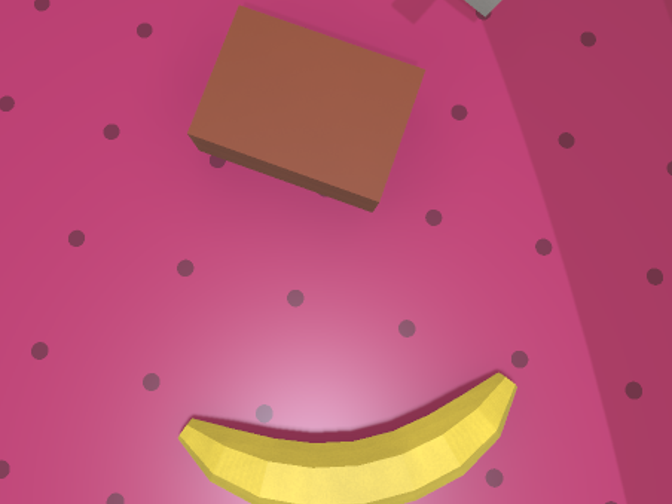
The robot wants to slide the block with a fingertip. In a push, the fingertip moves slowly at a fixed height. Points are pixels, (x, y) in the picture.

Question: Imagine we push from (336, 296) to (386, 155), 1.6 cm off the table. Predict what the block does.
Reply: It slides, and turns counterclockwise by about 30° (seen from above).
